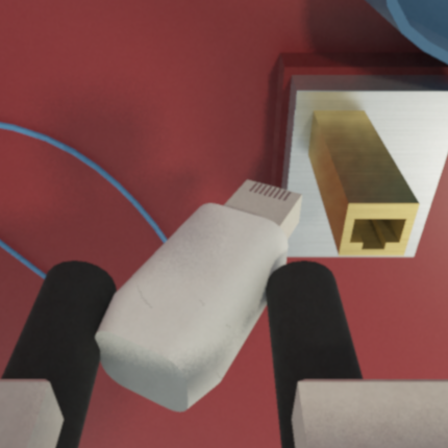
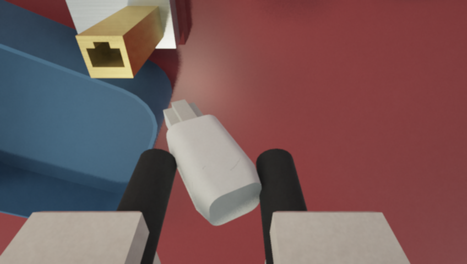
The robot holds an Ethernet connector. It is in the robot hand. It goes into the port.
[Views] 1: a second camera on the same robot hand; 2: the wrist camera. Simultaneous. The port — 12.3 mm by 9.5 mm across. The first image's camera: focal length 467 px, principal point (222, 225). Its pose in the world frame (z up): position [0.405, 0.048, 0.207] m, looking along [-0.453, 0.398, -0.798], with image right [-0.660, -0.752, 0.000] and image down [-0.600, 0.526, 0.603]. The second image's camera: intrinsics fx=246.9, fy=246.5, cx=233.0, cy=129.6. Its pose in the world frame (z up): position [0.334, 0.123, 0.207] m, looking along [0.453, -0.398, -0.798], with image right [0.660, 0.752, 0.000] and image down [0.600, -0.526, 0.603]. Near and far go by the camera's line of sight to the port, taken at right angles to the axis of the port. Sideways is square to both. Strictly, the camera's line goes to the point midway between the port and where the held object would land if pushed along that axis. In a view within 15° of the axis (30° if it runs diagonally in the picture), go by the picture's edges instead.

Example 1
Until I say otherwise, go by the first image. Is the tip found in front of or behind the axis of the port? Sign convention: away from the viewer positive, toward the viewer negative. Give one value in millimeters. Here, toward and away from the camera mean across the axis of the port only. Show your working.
The first image: tip at (273, 200), port at (377, 230)
The second image: tip at (179, 113), port at (105, 57)
Let g be the gap along the axis, d the offset away from the first image's camera, and s the offset to the right in the first image
s ≈ -19.3 mm
In the first image it looks -13.1 mm out along the axis: 0.66 g + 0.74 d + 0.09 s = -13.1
In the second image it looks 29.6 mm across the axis (down is positive): -0.97 d - 0.25 s = 29.6
Solving: g = 11.4 mm, d = -25.5 mm
=> -25.5
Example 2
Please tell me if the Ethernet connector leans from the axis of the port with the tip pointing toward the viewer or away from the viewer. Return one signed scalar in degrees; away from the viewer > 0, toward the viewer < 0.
11
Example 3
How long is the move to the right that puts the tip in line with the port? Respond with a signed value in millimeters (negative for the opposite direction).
19.3
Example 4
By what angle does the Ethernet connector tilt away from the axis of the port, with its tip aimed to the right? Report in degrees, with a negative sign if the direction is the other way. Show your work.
Tip at (273, 200)
30 mm back along its center line: (199, 296)
If it were straight, that would be at (290, 312)
The difference has a component of 82.0 px to the left
At about 6.43 px/mm, that's 82.0 / 6.43 = 12.8 mm
Its rear end leans asin(12.8 / 30) = 25° that way, so its tip points to the right
=> 25
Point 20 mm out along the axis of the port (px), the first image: (403, 289)
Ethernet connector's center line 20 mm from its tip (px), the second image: (199, 144)
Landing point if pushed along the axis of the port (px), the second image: (184, 97)
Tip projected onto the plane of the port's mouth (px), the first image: (268, 170)
